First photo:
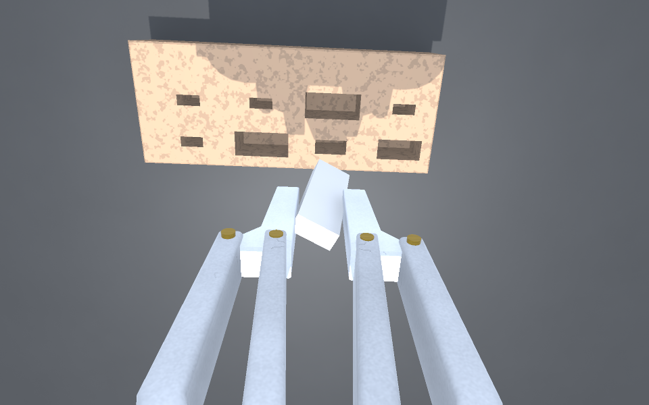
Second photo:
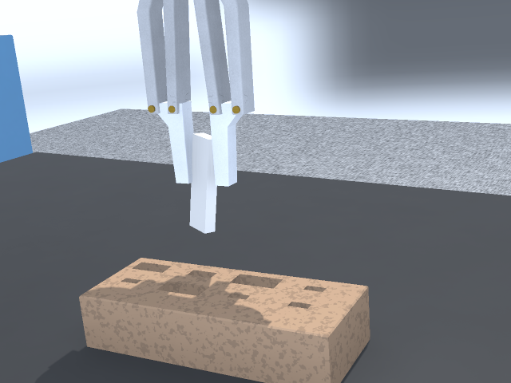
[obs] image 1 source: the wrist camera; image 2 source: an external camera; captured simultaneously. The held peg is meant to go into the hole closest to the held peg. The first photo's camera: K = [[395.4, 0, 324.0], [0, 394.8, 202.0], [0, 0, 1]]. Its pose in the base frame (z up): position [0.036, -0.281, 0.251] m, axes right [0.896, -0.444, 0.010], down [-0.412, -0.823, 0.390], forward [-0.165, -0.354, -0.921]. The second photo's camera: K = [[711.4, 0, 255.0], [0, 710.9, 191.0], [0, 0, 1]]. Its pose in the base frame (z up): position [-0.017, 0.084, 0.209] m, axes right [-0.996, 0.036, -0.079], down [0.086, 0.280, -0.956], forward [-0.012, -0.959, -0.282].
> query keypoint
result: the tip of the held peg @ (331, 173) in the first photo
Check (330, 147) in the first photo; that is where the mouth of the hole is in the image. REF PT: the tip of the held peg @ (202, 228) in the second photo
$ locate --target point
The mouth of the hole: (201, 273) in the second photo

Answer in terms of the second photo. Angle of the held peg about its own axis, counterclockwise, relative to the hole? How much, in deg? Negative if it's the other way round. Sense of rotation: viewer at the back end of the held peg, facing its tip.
-25
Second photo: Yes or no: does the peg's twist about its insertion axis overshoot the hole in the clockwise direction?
Yes
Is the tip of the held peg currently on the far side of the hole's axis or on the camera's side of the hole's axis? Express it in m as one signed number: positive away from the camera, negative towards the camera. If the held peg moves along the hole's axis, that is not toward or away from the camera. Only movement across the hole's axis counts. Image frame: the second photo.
+0.0045
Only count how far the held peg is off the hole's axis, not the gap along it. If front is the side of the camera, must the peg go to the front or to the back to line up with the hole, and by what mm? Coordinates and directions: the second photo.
To the front, 4.5 mm.
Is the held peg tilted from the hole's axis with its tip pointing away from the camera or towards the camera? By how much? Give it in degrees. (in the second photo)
away, 1°
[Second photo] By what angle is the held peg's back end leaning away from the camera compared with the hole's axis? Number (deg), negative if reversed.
-1
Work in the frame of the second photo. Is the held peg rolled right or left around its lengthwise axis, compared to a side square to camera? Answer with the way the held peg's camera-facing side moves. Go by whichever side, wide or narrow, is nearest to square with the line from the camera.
right
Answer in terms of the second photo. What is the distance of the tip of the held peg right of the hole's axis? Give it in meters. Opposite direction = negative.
+0.0032
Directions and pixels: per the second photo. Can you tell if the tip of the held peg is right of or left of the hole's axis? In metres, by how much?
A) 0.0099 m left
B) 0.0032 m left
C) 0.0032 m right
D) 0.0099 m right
C
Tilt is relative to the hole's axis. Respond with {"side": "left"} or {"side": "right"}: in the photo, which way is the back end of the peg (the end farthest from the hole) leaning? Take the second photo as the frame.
{"side": "right"}
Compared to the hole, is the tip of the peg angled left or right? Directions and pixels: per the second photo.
Left.
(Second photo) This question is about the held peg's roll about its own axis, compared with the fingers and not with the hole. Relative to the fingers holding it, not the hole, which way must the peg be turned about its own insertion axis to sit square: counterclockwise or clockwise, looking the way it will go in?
Counterclockwise
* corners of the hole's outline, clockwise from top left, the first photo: (315, 139), (346, 140), (345, 154), (314, 153)
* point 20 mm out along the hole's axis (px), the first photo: (331, 157)
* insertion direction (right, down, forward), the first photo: [-0.01, -0.39, 0.92]
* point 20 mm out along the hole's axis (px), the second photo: (198, 244)
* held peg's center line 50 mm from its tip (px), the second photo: (205, 151)
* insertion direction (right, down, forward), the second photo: [0.08, 0.96, 0.28]
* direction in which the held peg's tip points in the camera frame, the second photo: [-0.06, 0.96, 0.29]
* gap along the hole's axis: 0.0287 m
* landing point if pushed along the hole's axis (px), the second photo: (206, 270)
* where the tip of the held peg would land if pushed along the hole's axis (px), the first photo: (329, 156)
